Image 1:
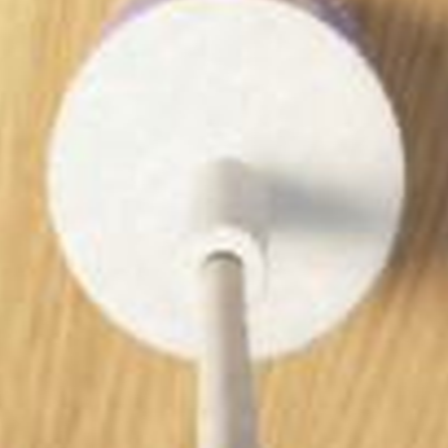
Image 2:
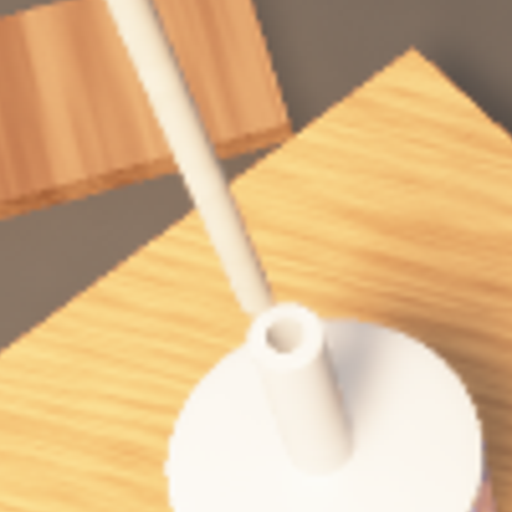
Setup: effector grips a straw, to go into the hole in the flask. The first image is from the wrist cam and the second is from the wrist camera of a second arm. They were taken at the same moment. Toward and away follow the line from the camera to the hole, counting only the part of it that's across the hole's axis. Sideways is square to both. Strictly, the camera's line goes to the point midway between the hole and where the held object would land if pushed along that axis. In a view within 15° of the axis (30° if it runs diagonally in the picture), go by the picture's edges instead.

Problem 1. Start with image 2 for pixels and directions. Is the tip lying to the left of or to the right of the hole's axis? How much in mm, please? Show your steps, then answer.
Tip at (257, 300), hole at (285, 335)
Gap along the axis ≈ 8.4 mm
Pushed straight in, it lands at (268, 333)
Its miss has a component of 15.3 px to the left
Scale that way ≈ 8.34 px/mm
Offset = 15.3 / 8.34 = 1.8 mm
Answer: 1.8 mm left
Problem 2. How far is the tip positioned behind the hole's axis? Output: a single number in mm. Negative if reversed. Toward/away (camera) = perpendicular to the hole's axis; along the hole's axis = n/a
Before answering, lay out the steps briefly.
Image 2: tip at (257, 300), hole at (285, 335)
Image 1: tip at (223, 279), hole at (223, 274)
Let g be the gap along the axis, d the offset away from image 2's camera, and s the offset to the right in image 2
s ≈ -1.8 mm
In image 2 it looks 4.9 mm out along the axis: 0.5 g + 0.87 d + 0.01 s = 4.9
In image 1 it looks 0.4 mm out along the axis: 0.28 g - 0.41 d + 0.87 s = 0.4
Solving: g = 8.3 mm, d = 0.9 mm
Answer: 0.9
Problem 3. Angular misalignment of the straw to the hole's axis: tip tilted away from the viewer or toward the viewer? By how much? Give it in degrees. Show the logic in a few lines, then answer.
Tip at (257, 300)
50 mm back along its center line: (148, 43)
If it were straight, that would be at (173, 51)
The difference has a component of 16.2 px away from the viewer
At about 8.26 px/mm, that's 16.2 / 8.26 = 2.0 mm
Its tail end leans asin(2.0 / 50) = 2° that way, so its tip points toward the viewer
Answer: 2 degrees toward
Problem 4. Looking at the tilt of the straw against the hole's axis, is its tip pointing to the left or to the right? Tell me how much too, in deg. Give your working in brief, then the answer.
Tip at (257, 300)
50 mm back along its center line: (148, 43)
If it were straight, that would be at (173, 51)
The difference has a component of 21.2 px to the left
At about 10.3 px/mm, that's 21.2 / 10.3 = 2.1 mm
Its tail end leans asin(2.1 / 50) = 2° that way, so its tip points to the right
Answer: 2 degrees right
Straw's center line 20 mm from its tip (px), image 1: (225, 337)
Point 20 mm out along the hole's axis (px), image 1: (221, 340)
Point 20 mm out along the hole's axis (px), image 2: (258, 251)
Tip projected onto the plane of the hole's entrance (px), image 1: (224, 254)
